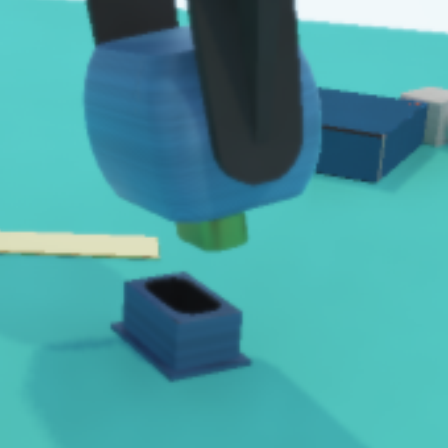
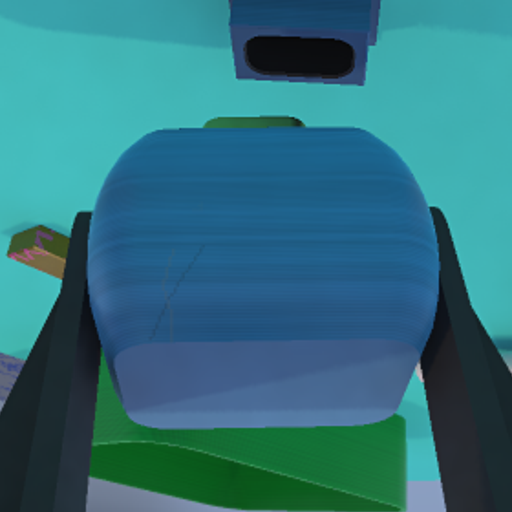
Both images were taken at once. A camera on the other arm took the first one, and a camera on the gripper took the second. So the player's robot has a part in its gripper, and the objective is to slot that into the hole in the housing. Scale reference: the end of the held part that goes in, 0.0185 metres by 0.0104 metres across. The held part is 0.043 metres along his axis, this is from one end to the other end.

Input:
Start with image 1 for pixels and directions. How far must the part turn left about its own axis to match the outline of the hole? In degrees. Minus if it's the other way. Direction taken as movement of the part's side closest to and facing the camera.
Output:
-5
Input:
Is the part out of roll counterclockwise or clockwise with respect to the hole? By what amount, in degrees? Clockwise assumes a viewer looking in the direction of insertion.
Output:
Clockwise, 5 degrees
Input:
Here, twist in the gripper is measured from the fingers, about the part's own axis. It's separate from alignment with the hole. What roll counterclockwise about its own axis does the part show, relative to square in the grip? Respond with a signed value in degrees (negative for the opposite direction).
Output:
0
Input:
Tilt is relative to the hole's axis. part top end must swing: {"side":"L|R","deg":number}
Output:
{"side":"R","deg":11}
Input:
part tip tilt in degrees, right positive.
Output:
11
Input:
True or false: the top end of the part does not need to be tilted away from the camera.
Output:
True
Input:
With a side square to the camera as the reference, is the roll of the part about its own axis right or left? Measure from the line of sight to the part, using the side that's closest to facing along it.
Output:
Right
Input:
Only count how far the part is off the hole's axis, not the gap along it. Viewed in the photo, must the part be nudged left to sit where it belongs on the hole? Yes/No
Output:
Yes
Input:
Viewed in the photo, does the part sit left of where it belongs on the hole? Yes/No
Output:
No
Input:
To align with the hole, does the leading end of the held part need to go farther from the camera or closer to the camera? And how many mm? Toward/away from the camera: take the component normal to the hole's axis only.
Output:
Farther, 4.3 mm
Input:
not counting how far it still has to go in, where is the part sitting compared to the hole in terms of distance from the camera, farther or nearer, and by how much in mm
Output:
nearer, 4.3 mm
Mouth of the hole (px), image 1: (181, 295)
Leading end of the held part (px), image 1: (212, 239)
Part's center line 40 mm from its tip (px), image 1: (187, 53)
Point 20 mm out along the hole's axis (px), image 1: (187, 210)
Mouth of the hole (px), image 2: (299, 57)
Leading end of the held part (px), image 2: (253, 135)
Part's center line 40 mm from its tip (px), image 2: (263, 364)
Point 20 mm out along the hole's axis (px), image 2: (290, 154)
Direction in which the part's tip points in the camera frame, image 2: [-0.02, -0.72, 0.69]
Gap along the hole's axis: 15.3 mm
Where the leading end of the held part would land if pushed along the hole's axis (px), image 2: (262, 64)
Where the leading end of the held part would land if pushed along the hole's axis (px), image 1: (207, 304)
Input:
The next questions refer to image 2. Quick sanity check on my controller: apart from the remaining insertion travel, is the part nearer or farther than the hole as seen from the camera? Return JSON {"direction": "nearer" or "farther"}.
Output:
{"direction": "farther"}
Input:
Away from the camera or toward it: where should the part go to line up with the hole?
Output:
Toward it
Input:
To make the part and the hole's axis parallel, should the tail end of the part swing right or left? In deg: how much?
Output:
Left, 8 degrees
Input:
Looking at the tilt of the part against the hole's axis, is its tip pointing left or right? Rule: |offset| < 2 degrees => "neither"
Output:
Left
